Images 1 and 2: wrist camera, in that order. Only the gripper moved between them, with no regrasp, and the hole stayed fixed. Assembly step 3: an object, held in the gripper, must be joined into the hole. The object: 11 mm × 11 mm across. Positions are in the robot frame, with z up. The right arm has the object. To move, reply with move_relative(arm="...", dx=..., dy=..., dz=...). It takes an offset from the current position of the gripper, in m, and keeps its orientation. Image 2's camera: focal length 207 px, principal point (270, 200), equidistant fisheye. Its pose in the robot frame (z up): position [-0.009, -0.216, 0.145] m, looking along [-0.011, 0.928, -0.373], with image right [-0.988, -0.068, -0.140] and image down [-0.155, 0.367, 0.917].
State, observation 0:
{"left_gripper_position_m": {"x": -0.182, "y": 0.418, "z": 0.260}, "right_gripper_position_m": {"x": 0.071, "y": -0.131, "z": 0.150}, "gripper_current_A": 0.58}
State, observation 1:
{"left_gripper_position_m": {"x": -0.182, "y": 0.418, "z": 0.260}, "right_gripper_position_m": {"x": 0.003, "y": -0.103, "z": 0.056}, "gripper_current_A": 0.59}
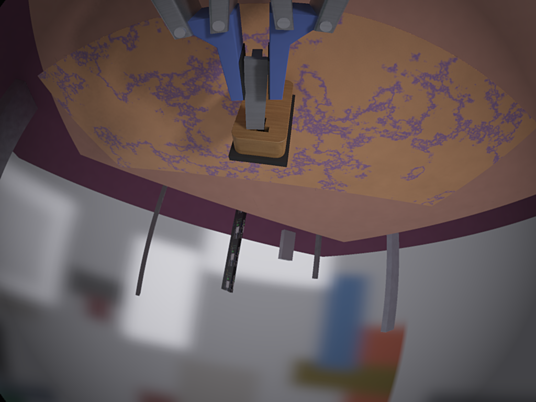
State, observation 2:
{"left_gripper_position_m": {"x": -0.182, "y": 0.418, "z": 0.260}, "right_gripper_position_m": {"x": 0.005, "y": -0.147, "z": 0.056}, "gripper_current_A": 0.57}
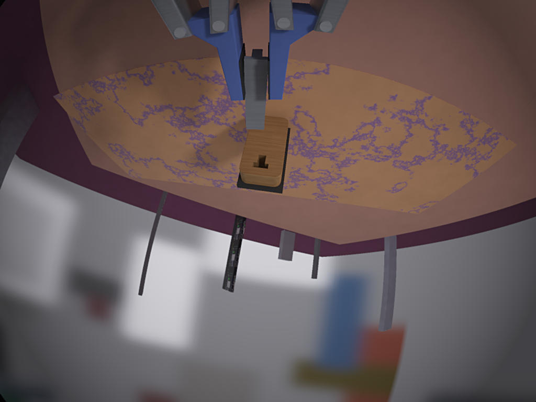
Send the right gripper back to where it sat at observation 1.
move_relative(arm="right", dx=-0.002, dy=0.044, dz=0.000)
